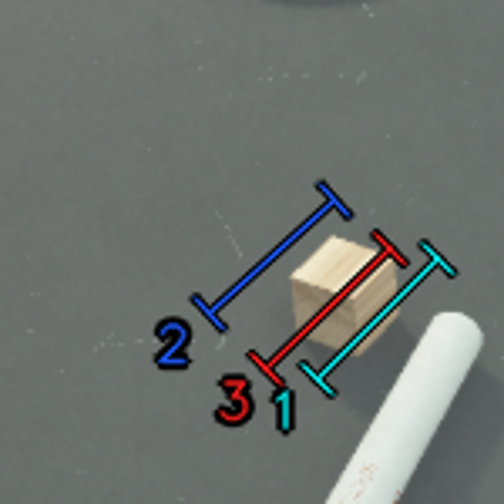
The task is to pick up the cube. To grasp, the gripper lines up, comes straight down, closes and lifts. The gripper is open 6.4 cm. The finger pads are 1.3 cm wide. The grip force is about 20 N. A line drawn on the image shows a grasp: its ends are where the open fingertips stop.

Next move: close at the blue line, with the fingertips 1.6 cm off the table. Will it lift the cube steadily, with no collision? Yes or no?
No
